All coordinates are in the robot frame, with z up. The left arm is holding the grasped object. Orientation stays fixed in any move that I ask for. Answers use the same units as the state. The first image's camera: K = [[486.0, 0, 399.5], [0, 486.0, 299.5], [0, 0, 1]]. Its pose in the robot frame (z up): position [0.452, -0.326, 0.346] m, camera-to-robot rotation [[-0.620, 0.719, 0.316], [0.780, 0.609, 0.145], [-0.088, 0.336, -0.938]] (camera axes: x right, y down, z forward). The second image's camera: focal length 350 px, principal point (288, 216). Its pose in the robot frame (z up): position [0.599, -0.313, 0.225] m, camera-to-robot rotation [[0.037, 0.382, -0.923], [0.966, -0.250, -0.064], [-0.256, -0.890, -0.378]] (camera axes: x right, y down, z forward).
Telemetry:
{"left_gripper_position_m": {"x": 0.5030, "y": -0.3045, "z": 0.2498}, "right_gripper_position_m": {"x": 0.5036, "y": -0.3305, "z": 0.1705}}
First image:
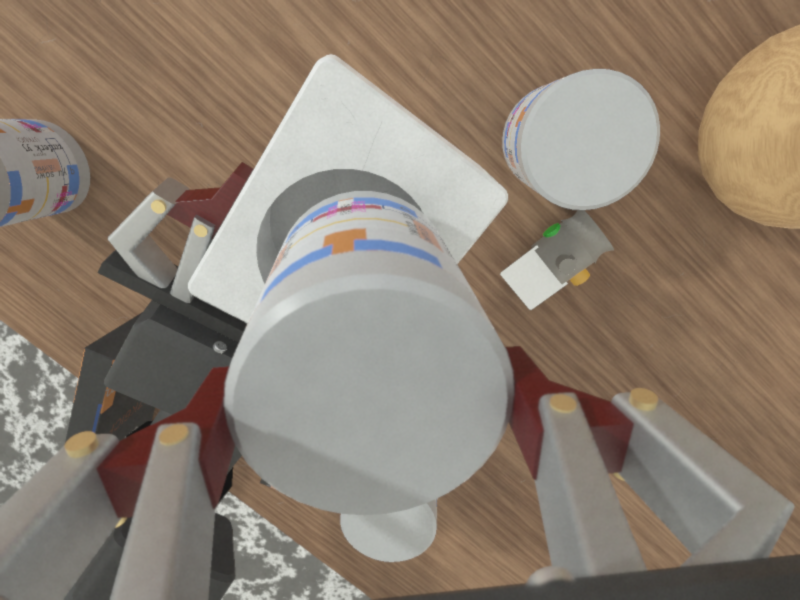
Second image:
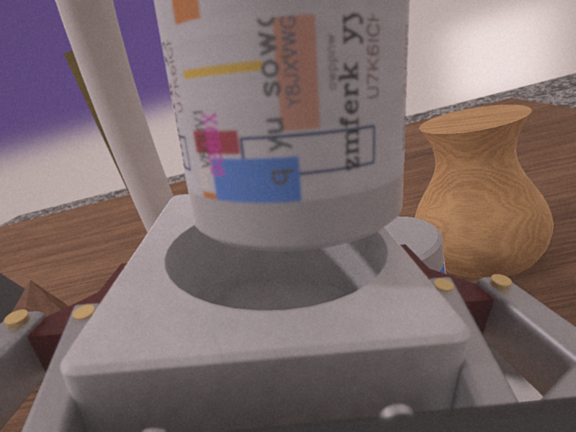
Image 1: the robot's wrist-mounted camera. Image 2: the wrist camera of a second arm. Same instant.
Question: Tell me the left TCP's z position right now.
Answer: 0.2498 m
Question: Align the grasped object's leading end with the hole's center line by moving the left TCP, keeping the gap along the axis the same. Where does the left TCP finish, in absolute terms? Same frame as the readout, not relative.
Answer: {"x": 0.5048, "y": -0.3106, "z": 0.2512}
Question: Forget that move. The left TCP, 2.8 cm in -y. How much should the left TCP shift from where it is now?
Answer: {"x": 0.0000, "y": -0.0280, "z": 0.0000}
